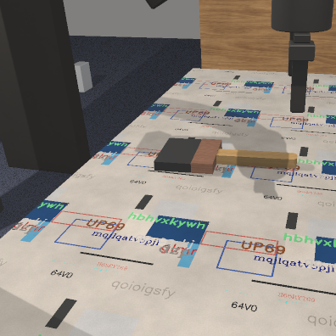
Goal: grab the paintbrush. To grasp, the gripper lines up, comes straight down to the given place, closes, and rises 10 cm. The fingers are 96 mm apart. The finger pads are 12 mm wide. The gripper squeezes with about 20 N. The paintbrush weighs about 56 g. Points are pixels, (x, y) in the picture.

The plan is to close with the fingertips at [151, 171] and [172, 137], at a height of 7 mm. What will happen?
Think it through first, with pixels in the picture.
Way in: clear.
The fingers overlap it by 5 mm from their tips.
Width at the pads: 68 mm
Once gripped, the pads press on it head-on.
Weight: about 56 g
Center of mass: [210, 155], 60 mm horizontally from the middle of where it's gripped
The pads can hold that.
Answer: It's held firmly, and lifts cleanly.
